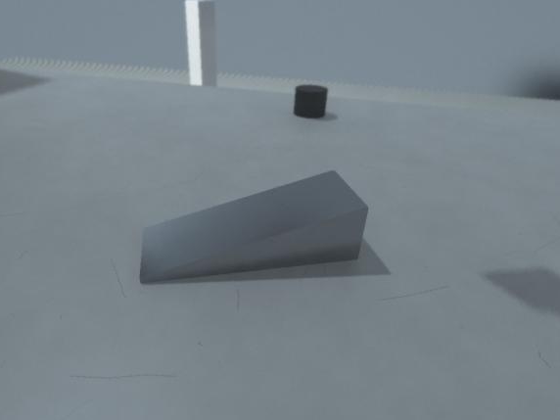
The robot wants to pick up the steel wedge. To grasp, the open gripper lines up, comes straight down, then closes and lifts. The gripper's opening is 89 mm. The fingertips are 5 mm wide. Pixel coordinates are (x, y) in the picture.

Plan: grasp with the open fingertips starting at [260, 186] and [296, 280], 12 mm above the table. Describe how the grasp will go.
It's held firmly, and lifts cleanly.
